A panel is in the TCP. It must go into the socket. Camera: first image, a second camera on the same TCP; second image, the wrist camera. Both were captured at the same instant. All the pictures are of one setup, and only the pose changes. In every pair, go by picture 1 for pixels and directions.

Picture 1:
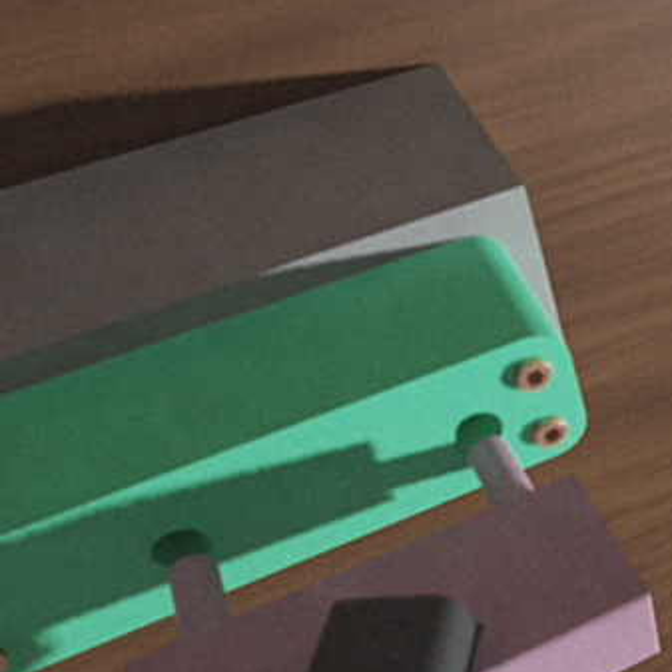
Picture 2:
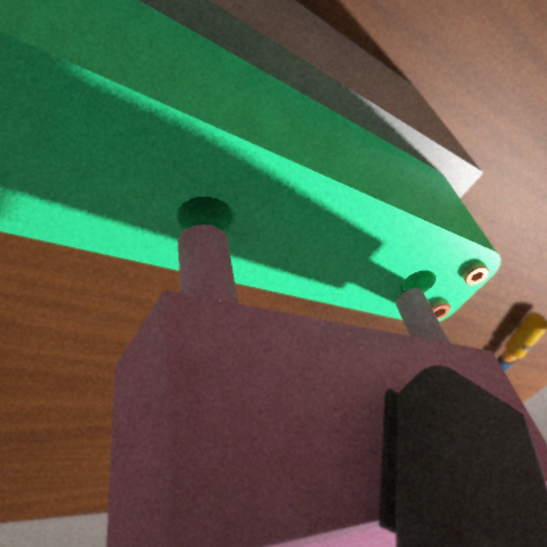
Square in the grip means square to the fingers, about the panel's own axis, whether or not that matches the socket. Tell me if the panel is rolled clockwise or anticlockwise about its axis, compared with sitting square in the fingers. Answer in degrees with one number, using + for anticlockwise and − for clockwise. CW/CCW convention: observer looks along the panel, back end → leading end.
0.1

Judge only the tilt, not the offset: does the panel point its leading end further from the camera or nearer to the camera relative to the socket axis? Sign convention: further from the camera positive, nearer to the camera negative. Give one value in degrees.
0.8
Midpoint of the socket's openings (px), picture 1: (335, 488)
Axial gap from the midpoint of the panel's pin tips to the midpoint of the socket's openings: 1.0 mm

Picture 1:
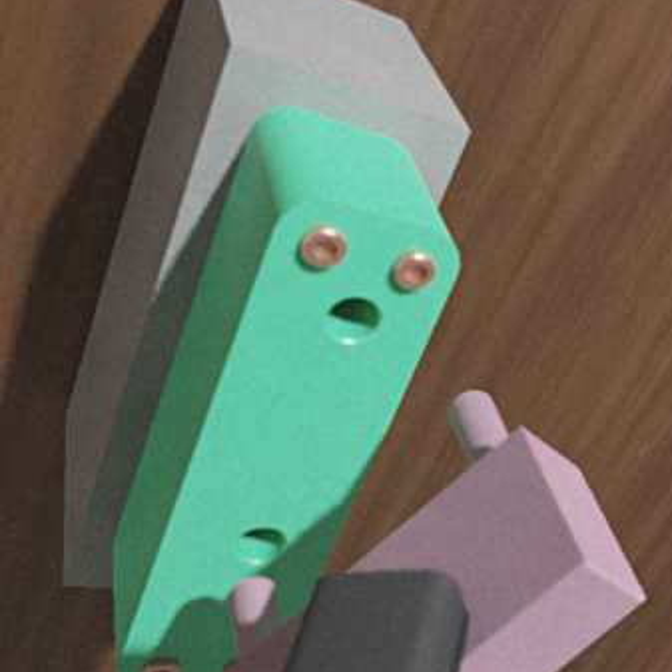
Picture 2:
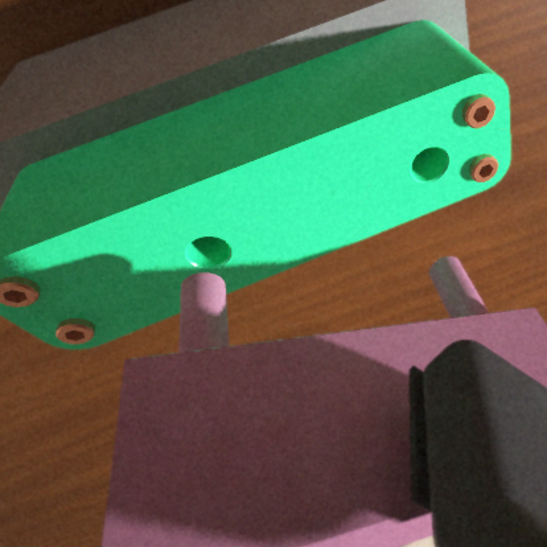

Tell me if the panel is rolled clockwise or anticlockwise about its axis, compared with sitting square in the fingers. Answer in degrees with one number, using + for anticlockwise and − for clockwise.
28.4

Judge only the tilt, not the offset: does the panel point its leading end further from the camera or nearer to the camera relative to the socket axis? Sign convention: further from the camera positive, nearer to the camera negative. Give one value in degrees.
-1.3
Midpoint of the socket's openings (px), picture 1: (304, 439)
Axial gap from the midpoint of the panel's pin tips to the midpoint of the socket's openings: 8.9 mm

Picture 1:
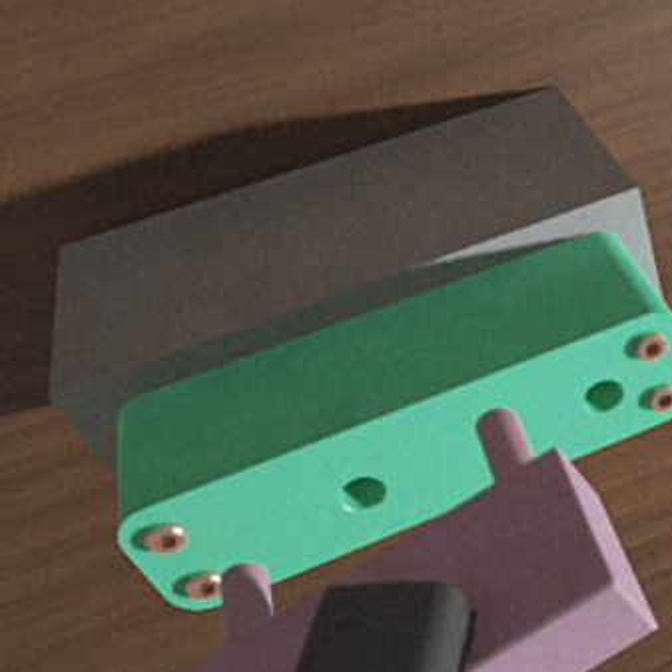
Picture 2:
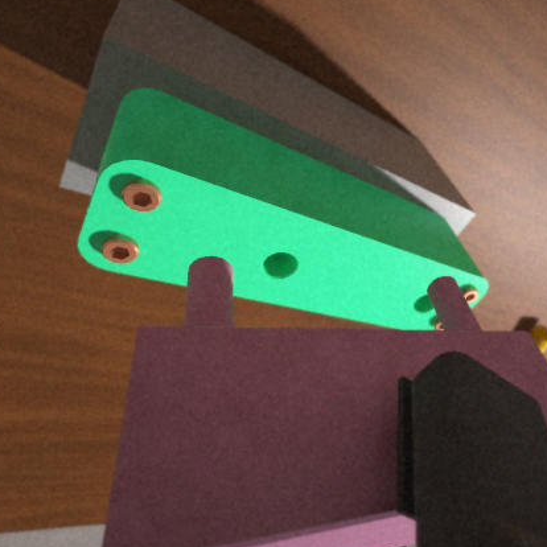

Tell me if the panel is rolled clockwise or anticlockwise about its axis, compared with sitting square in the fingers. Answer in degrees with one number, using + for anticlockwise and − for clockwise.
18.6

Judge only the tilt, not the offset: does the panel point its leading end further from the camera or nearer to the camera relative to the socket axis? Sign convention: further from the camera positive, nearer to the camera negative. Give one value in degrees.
-1.7
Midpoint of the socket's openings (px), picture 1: (486, 444)
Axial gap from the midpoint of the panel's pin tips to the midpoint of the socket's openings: 13.9 mm
